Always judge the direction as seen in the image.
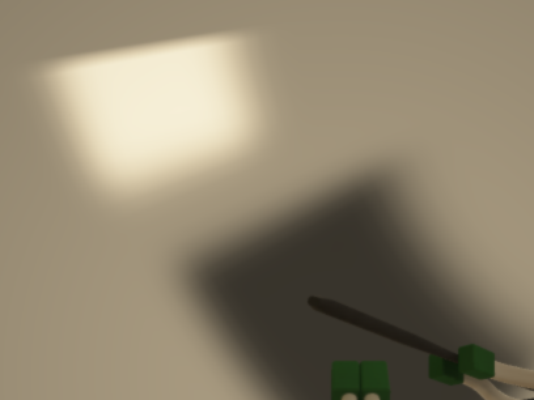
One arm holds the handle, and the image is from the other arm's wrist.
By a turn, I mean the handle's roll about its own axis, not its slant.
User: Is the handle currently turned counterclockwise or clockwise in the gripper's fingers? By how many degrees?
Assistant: clockwise, 26°
